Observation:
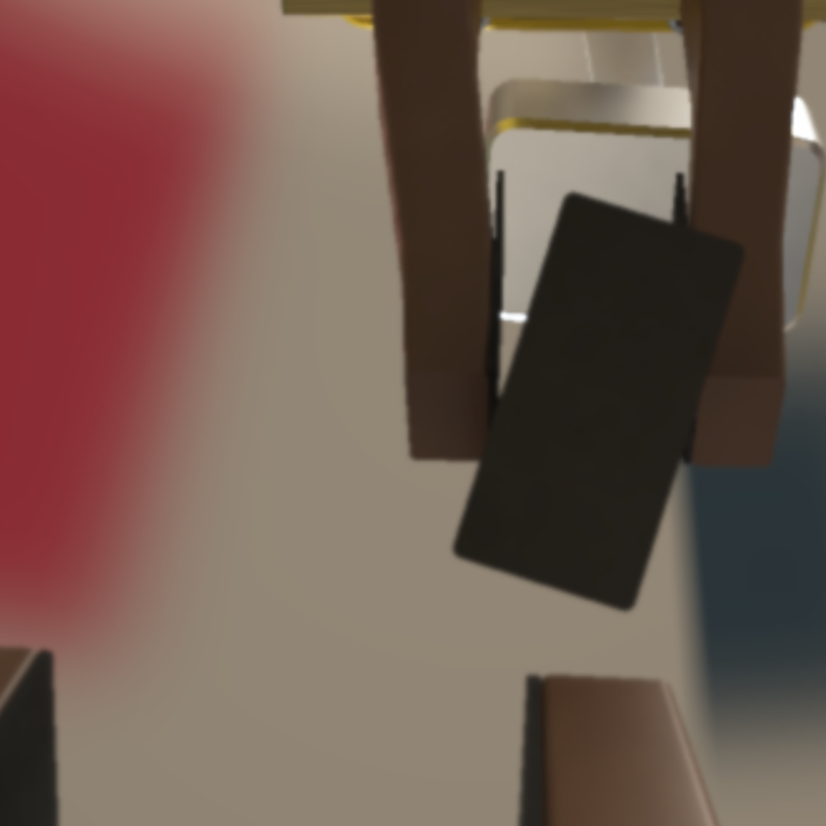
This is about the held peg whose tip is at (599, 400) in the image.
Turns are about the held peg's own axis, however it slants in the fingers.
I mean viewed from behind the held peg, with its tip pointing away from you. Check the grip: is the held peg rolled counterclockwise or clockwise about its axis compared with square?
counterclockwise
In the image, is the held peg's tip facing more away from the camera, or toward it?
toward
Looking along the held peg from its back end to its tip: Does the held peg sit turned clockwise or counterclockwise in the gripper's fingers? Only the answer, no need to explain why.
counterclockwise
